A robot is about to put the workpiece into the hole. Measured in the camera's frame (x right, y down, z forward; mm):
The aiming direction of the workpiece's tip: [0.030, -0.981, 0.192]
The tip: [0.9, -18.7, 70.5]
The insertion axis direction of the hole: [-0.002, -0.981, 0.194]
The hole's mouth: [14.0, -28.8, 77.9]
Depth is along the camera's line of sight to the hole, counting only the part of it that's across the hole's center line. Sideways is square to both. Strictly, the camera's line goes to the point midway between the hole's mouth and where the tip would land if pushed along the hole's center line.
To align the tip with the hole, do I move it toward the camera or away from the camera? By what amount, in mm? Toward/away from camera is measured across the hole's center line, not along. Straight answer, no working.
away, 6.7 mm

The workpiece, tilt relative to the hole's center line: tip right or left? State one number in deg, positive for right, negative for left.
+2

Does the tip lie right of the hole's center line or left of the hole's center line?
left
